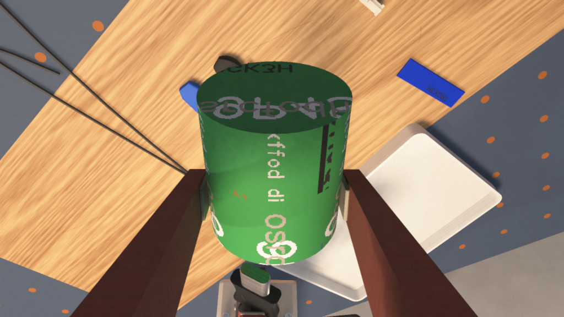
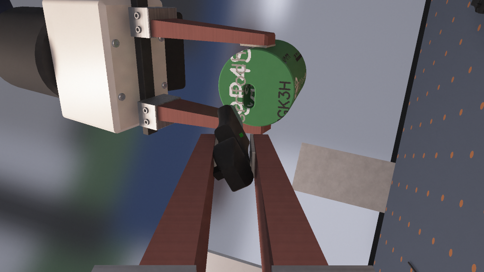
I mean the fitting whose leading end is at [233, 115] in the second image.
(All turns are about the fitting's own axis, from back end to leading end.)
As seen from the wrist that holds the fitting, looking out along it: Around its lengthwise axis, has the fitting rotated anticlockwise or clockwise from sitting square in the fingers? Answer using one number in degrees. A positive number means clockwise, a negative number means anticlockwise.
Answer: -27
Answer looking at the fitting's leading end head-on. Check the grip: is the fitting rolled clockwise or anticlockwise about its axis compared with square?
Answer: clockwise
